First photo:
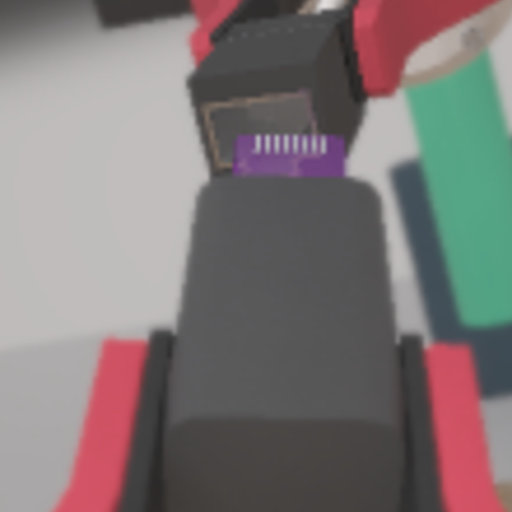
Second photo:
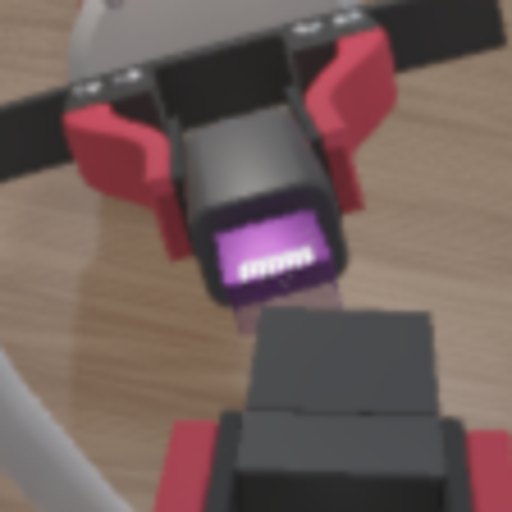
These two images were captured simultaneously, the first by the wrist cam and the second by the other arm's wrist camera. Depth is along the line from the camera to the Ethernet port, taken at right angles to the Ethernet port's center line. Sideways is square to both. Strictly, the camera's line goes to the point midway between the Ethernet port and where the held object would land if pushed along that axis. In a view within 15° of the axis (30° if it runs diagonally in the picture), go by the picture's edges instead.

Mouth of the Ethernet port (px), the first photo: (261, 130)
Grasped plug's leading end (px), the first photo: (290, 161)
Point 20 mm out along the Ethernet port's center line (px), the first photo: (218, 201)
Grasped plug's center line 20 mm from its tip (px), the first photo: (288, 263)
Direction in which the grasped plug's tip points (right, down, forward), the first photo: [0.05, -0.50, 0.86]
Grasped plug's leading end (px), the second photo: (285, 298)
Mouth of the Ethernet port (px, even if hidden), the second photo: (343, 376)
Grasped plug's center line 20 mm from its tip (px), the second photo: (267, 232)
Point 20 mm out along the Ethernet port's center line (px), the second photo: (347, 273)
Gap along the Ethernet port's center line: 0.0129 m
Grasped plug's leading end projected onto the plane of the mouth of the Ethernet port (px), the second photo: (277, 367)
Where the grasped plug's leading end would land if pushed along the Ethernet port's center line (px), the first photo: (312, 118)

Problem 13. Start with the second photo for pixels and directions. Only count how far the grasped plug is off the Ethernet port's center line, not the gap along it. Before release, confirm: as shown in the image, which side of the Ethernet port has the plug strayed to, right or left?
Left

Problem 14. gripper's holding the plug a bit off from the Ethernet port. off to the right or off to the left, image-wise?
to the left

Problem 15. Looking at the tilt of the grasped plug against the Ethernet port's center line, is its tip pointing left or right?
Right

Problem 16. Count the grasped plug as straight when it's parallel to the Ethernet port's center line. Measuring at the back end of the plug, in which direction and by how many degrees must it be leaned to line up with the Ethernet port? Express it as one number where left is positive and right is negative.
-9.8°

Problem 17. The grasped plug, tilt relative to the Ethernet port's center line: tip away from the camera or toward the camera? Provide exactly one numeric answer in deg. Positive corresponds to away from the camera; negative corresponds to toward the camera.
-7.7

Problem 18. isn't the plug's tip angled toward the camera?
yes

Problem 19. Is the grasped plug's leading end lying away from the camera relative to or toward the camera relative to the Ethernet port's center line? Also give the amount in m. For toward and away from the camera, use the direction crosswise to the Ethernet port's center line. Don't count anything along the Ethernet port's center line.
Toward, 0.0004 m

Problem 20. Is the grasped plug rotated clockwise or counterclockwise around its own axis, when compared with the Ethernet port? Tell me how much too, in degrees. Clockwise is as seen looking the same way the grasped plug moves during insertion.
Clockwise, 13.6°

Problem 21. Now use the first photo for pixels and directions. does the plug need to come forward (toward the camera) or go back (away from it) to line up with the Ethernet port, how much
back, 4.8 mm
